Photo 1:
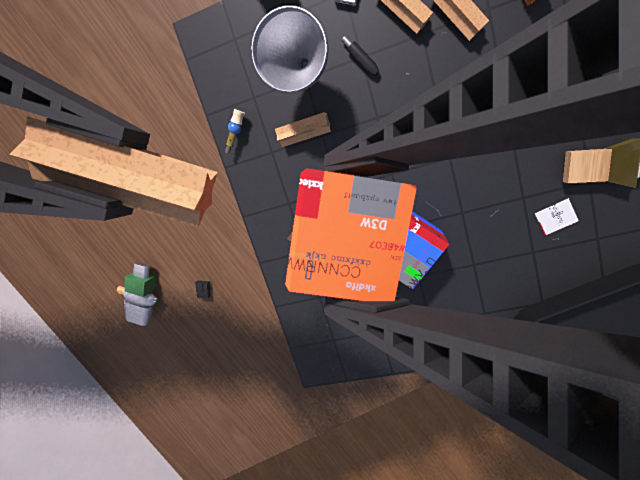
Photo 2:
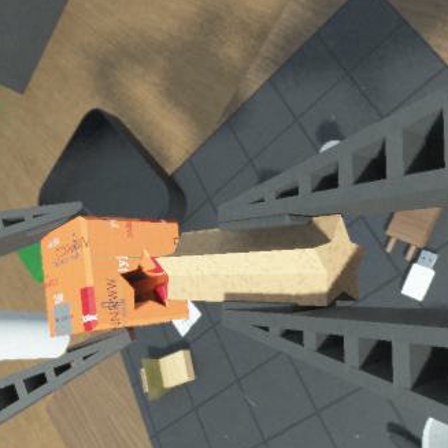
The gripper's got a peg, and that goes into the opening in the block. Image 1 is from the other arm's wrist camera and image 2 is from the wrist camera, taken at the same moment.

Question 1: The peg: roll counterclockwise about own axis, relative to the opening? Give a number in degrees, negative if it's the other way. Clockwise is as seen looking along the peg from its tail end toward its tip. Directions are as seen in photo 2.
0
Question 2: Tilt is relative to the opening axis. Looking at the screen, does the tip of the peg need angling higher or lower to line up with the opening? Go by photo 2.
Lower
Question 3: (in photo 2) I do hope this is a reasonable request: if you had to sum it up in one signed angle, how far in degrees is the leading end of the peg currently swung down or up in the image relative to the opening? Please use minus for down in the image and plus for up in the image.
+9°
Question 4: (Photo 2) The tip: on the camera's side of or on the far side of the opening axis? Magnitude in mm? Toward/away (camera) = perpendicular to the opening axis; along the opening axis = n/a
Camera's side, 7 mm
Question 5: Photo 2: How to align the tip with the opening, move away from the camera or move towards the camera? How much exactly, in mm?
Away, 7 mm
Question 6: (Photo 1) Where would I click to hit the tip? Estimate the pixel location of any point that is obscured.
(206, 197)
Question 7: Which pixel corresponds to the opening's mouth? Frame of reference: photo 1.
(296, 208)
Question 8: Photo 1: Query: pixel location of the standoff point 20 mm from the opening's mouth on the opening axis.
(241, 200)
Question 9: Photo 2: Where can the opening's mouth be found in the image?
(148, 282)
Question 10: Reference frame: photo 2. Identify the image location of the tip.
(183, 268)
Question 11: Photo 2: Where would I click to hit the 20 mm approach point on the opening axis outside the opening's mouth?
(182, 273)
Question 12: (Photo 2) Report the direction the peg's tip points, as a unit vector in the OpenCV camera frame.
[-0.70, 0.02, 0.72]
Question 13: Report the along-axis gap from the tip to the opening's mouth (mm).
30 mm
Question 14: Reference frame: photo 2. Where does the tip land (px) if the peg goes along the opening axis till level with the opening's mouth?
(130, 283)
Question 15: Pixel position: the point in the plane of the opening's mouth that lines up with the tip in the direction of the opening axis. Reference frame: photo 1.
(296, 210)
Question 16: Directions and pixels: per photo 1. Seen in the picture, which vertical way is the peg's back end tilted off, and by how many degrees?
Up, 9°
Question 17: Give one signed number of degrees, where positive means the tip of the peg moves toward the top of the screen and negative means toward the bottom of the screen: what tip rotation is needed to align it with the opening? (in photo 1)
9
